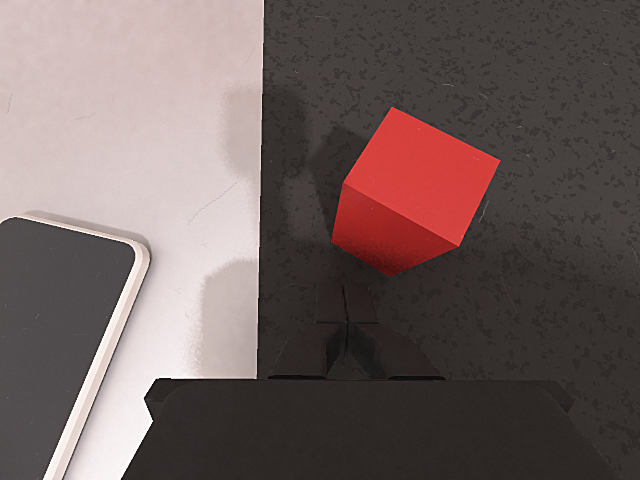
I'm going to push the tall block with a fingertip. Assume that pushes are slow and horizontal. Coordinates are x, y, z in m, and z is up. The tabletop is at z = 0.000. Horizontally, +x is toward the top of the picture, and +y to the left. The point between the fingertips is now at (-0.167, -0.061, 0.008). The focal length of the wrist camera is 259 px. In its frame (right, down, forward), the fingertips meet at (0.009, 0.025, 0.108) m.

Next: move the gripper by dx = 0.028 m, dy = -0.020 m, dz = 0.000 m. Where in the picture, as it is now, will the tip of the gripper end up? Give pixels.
(384, 234)

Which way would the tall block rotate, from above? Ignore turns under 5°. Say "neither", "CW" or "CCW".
CCW
